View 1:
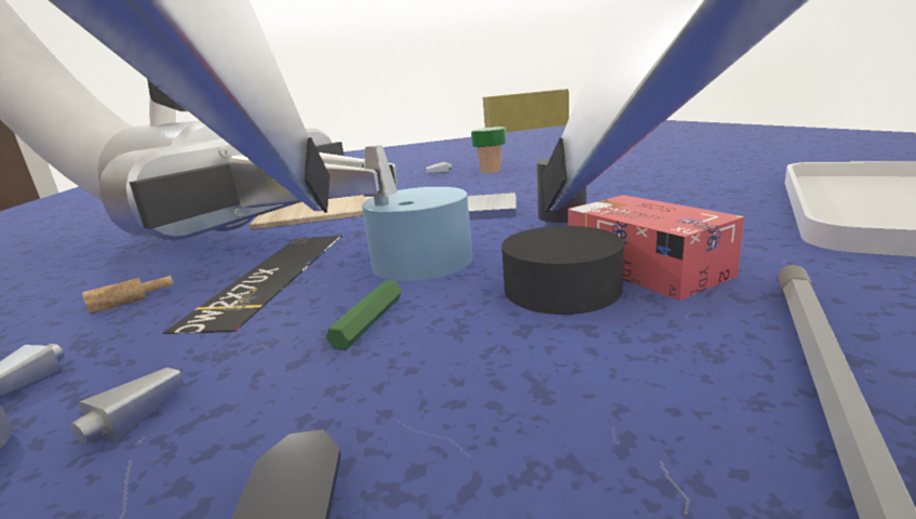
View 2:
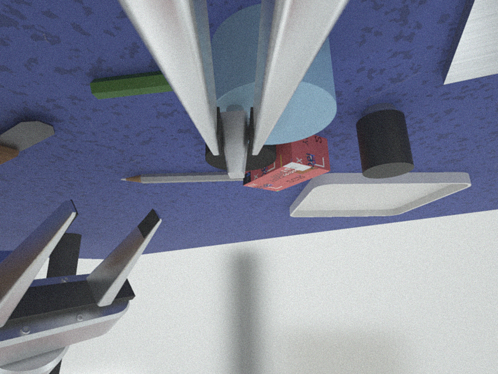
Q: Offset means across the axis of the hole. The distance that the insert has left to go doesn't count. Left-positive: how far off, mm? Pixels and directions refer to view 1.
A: 11.3 mm
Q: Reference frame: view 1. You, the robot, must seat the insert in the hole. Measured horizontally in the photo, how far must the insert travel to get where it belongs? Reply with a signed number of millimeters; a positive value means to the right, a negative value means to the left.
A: +11.3 mm
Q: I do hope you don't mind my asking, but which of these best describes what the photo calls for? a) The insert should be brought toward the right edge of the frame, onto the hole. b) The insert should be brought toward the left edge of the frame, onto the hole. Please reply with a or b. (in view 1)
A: a
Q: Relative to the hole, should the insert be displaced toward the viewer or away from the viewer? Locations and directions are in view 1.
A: Toward the viewer
